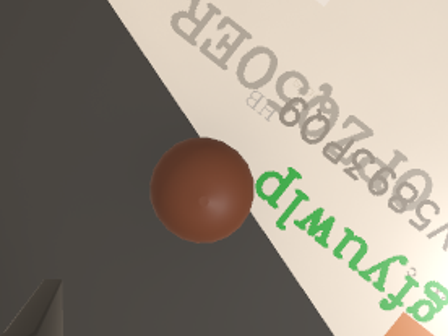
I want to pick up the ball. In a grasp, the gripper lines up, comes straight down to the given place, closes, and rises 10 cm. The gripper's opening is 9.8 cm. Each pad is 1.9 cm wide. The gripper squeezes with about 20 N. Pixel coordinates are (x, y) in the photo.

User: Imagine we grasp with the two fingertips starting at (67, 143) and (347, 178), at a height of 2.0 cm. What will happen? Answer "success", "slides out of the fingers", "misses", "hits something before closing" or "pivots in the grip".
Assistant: success
